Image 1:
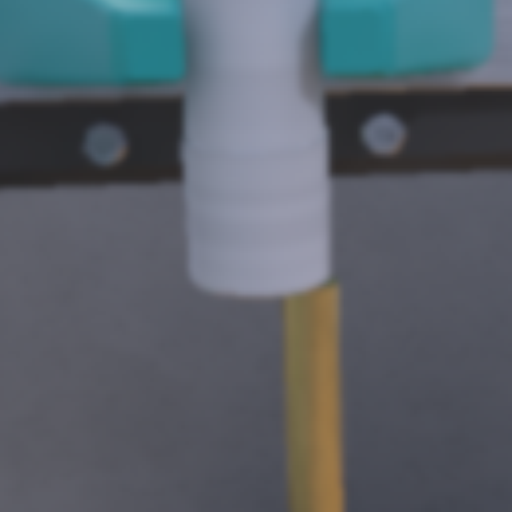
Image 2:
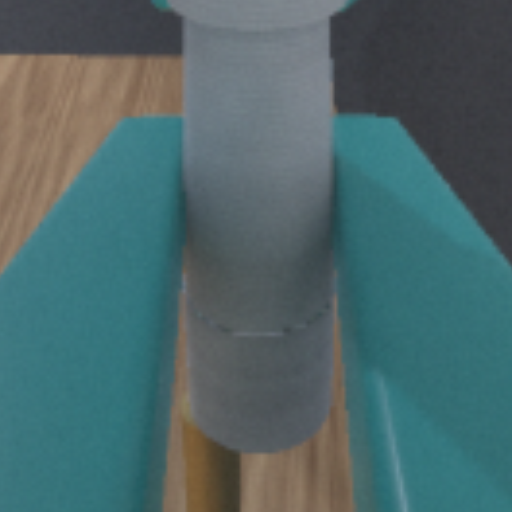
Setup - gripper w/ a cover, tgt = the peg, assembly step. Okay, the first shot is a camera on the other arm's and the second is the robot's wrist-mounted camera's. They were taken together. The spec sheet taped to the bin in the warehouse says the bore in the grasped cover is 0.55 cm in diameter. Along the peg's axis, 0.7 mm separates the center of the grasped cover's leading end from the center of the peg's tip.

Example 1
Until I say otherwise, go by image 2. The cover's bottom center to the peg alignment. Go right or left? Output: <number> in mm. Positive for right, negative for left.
-4.4
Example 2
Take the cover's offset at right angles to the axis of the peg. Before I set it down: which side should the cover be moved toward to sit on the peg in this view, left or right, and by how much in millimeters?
Left, 4.4 millimeters
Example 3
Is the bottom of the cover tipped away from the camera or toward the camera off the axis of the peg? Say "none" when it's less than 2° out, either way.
none
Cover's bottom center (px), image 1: (260, 276)
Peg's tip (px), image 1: (309, 281)
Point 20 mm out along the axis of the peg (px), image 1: (304, 53)
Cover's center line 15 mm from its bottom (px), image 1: (254, 107)
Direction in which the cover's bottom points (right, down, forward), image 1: [0.01, 0.90, 0.43]
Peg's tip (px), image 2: (209, 404)
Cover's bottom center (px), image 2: (260, 397)
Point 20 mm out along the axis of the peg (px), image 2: (201, 217)
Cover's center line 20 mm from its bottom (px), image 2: (258, 206)
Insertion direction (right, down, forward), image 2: [0.01, 0.89, 0.45]
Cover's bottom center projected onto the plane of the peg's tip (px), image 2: (260, 402)
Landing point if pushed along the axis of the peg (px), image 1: (260, 284)
